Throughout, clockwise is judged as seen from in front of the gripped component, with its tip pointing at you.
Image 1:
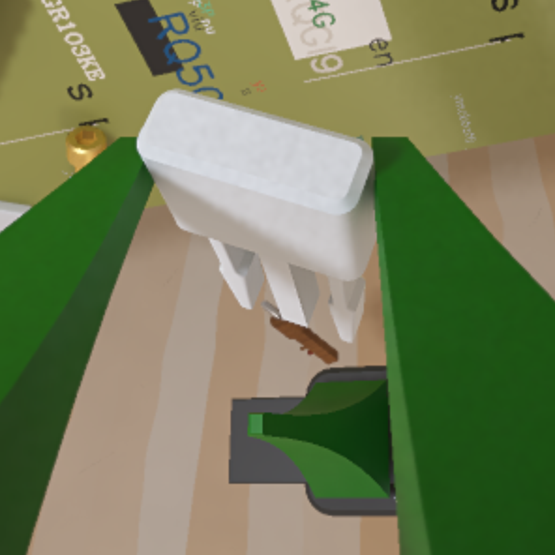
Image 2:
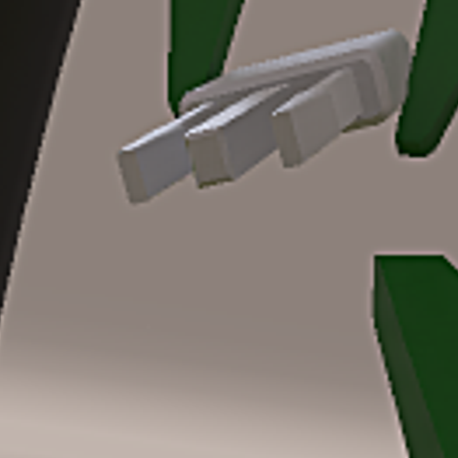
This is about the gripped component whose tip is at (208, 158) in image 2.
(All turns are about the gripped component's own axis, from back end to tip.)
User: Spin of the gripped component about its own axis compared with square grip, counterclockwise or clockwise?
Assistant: Counterclockwise
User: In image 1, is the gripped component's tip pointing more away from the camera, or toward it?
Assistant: Away
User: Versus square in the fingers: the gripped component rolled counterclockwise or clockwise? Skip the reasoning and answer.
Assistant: Counterclockwise
